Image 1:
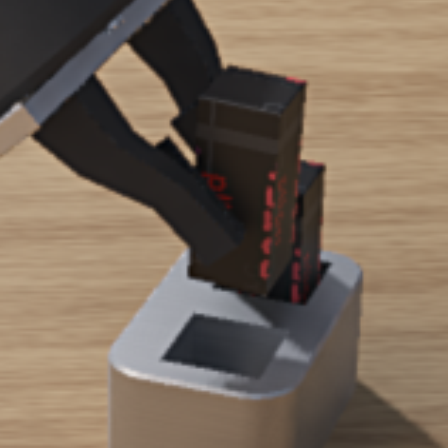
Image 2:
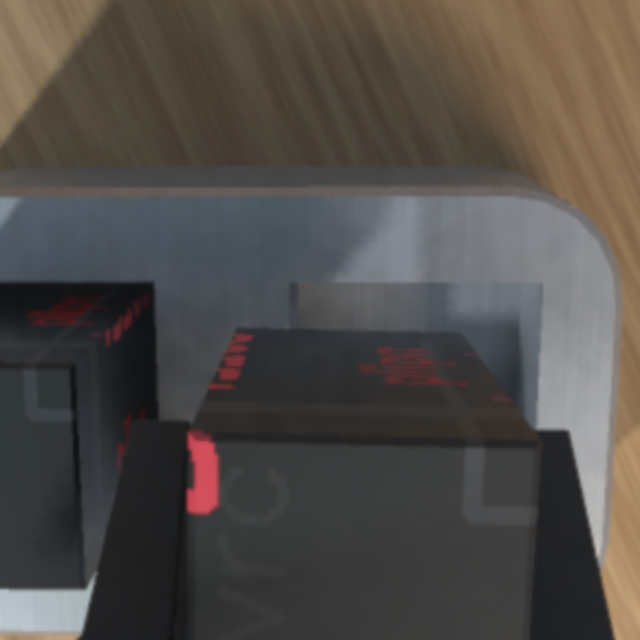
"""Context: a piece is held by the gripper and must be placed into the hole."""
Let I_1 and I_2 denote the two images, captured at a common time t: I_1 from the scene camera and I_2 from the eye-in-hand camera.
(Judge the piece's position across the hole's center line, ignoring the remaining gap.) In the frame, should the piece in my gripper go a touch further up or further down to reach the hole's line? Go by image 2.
down
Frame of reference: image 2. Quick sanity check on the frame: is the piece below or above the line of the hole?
Above
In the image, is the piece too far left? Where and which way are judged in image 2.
Yes
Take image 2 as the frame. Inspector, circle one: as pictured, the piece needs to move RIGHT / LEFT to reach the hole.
Right
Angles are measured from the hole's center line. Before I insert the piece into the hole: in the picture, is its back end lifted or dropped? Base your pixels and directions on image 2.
Lifted
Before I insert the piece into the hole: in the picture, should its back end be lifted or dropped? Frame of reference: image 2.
Dropped
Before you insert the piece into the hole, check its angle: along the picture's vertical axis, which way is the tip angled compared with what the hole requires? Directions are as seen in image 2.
Down
